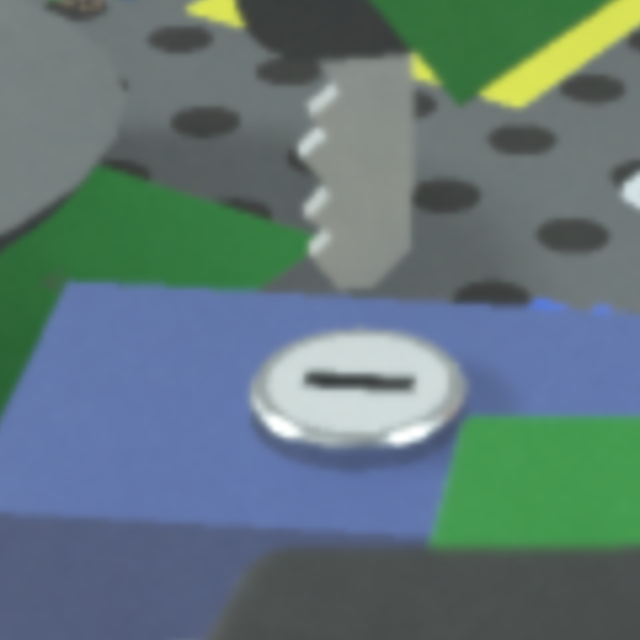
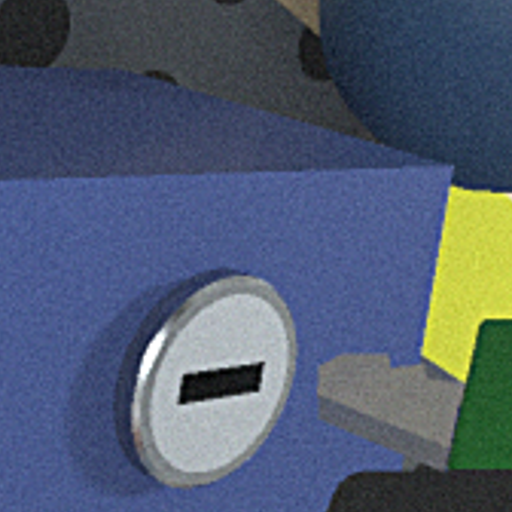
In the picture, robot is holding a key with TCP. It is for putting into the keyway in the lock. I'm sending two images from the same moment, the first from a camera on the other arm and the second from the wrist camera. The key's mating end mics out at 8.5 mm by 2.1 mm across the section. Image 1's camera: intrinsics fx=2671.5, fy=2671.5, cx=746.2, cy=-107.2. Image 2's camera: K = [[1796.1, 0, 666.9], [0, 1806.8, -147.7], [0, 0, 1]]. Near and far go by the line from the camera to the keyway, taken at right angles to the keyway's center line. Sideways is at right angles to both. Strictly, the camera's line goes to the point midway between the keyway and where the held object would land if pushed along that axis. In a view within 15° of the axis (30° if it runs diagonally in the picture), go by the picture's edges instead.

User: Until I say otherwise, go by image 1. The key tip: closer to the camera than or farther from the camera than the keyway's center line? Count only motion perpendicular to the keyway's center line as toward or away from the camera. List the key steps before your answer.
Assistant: Image 1: tip at (354, 281), keyway at (358, 382)
Image 2: tip at (330, 372), keyway at (221, 382)
Let g be the gap along the axis, d the offset away from image 1's camera, and s the offset to the right in image 1
s ≈ -0.5 mm
In image 1 it looks 7.7 mm out along the axis: 0.85 g + 0.53 d = 7.7
In image 2 it looks -3.8 mm across the axis (down is positive): 0.86 d + 0.5 s = -3.8
Solving: g = 11.6 mm, d = -4.1 mm
Final answer: Closer

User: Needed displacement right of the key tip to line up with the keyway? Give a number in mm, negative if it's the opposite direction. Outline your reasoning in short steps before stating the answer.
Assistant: Tip at (354, 281), keyway at (358, 382)
Gap along the axis ≈ 11.7 mm
Pushed straight in, it lands at (352, 410)
Its miss has a component of 5.8 px left
Scale that way ≈ 12.62 px/mm
Offset = 5.8 / 12.62 = 0.5 mm
Final answer: 0.5

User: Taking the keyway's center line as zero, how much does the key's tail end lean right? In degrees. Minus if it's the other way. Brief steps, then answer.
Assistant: Tip at (354, 281)
20 mm back along its center line: (355, 48)
If it were straight, that would be at (355, 48)
The difference has a component of 0.0 px left
At about 13.47 px/mm, that's 0.0 / 13.47 = 0.0 mm
Its tail end leans asin(0.0 / 20) = 0° that way
Final answer: 0

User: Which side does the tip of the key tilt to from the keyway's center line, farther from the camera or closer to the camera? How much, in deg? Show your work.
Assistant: Tip at (354, 281)
20 mm back along its center line: (355, 48)
If it were straight, that would be at (355, 48)
The difference has a component of 0.0 px farther from the camera
At about 5.65 px/mm, that's 0.0 / 5.65 = 0.0 mm
Its tail end leans asin(0.0 / 20) = 0° that way
Final answer: 0°

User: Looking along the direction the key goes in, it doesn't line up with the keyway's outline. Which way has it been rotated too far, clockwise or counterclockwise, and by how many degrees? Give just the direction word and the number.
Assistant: counterclockwise 17

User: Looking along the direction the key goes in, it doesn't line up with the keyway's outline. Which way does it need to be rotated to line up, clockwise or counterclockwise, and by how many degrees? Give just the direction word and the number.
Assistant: clockwise 17

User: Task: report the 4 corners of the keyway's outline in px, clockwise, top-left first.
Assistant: (306, 370), (416, 377), (412, 393), (301, 387)

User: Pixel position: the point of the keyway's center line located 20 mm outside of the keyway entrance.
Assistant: (361, 161)

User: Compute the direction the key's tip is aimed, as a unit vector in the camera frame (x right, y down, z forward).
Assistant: [-0.06, 0.93, 0.37]

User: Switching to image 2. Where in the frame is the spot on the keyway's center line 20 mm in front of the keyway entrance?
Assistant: (400, 458)

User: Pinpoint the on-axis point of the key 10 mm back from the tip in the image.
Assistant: (425, 410)

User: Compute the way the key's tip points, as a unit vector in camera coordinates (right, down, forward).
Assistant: [-0.82, -0.12, 0.57]

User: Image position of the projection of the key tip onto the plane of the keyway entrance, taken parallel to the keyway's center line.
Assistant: (229, 332)

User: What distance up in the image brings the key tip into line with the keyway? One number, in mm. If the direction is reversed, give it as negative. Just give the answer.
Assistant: -3.8

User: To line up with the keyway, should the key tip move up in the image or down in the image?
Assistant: Down
